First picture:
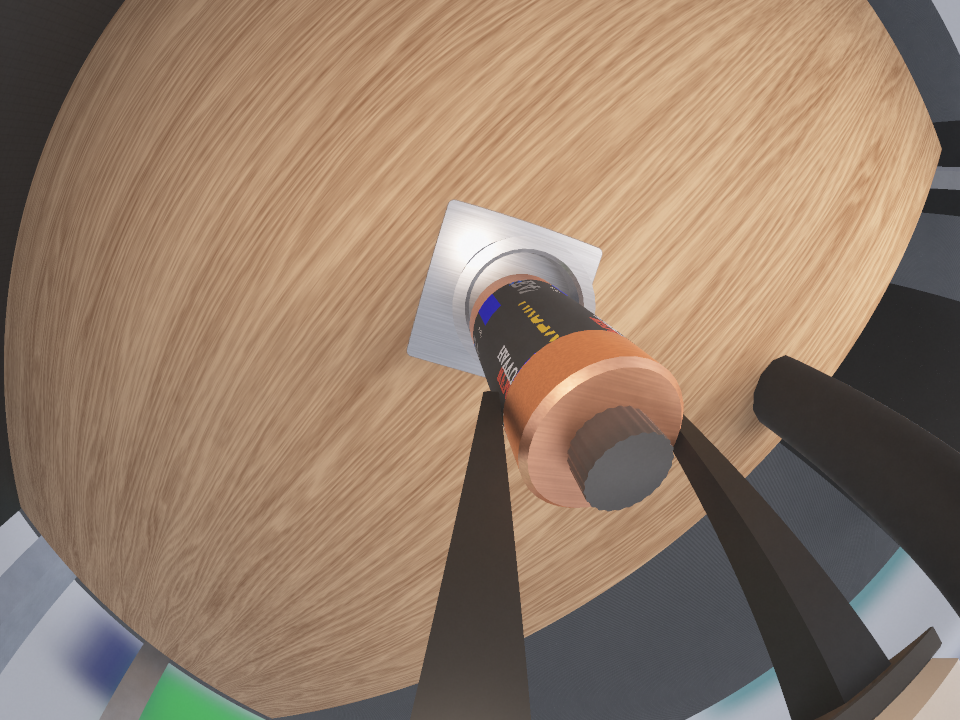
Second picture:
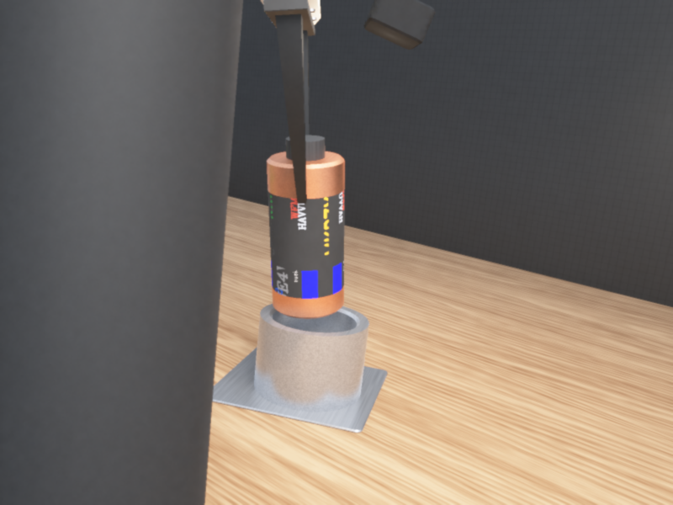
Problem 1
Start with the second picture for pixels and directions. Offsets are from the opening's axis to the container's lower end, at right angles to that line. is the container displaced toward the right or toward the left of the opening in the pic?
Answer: toward the left
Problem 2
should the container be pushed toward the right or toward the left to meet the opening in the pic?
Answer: toward the right
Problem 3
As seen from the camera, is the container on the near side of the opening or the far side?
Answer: far
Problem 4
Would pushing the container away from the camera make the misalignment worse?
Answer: Yes
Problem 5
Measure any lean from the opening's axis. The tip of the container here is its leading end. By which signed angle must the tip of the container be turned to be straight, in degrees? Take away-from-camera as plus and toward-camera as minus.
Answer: -8°
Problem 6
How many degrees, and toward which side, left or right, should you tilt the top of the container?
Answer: 6 degrees, right
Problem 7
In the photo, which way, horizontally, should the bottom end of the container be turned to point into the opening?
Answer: Left
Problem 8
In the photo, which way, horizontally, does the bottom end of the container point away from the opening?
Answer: Right
